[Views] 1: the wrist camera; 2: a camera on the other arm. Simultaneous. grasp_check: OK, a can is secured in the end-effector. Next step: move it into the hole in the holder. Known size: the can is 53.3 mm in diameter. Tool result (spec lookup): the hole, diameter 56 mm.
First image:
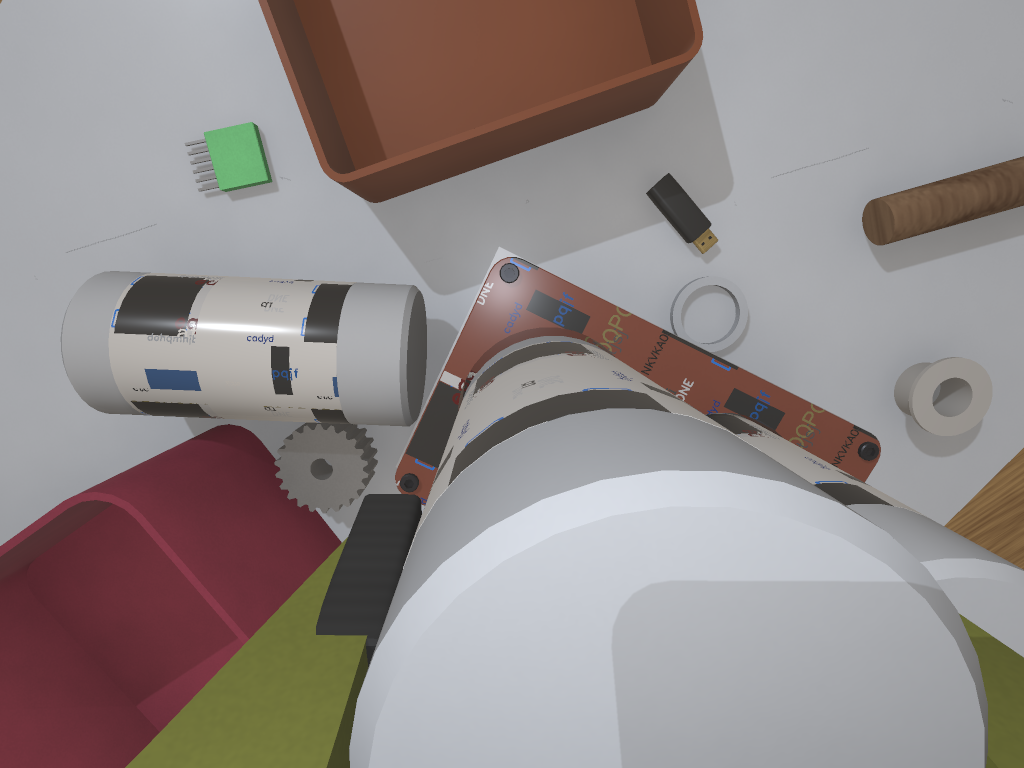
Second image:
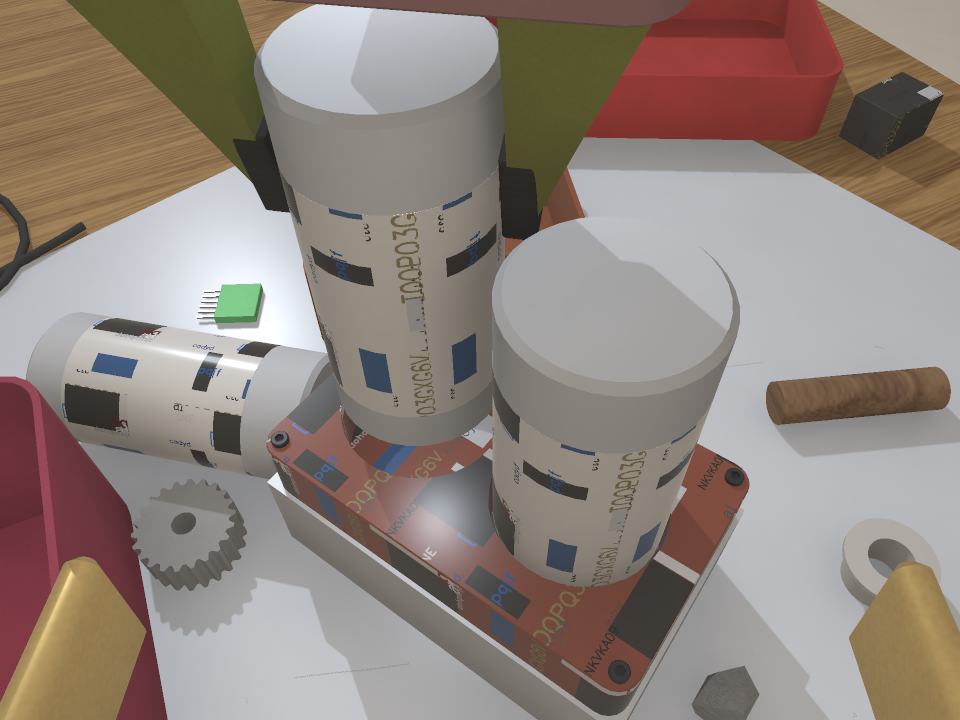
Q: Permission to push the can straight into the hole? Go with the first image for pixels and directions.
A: Yes. It's lined up and straight, so slide it straight in.
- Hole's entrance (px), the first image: [547, 416]
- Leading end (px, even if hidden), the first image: [551, 427]
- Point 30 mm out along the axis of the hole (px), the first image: [556, 444]
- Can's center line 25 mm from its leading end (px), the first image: [560, 454]
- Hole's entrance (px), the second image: [423, 406]
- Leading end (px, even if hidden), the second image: [420, 379]
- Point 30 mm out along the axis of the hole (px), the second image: [416, 349]
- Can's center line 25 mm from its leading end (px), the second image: [414, 329]
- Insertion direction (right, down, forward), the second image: [0.02, 0.63, 0.78]
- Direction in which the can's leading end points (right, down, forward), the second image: [0.02, 0.63, 0.78]
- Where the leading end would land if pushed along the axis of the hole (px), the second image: [424, 405]
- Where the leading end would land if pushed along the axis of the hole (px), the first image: [547, 415]
